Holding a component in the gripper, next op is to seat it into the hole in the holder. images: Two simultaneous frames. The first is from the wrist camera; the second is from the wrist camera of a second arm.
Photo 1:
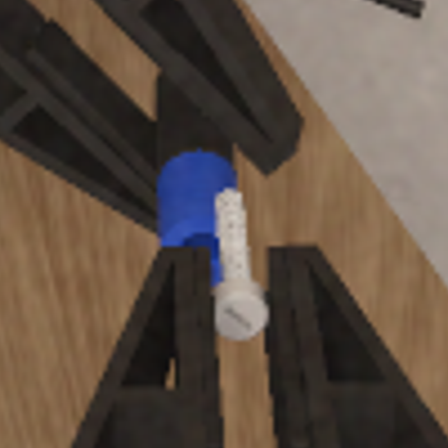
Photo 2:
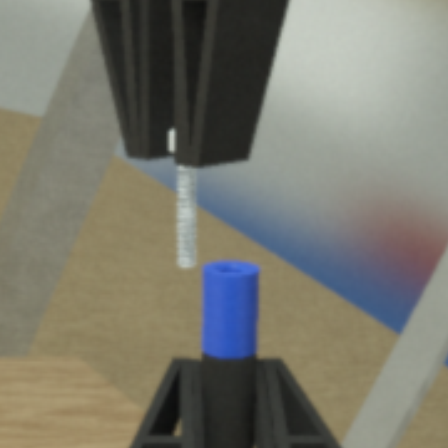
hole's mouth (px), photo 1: [202, 252]
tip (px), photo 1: [229, 200]
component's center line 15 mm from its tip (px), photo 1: [236, 279]
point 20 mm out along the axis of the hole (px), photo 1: [209, 361]
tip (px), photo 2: [186, 264]
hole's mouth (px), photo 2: [231, 268]
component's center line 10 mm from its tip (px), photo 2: [186, 204]
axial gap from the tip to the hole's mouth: 1.5 mm
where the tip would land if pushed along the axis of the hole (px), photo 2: [186, 273]
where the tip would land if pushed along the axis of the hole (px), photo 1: [228, 193]
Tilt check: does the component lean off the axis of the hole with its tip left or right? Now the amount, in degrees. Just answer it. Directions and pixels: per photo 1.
0°
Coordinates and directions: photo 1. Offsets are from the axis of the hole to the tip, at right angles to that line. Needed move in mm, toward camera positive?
-7.4 mm
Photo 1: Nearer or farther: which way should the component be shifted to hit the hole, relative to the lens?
Farther
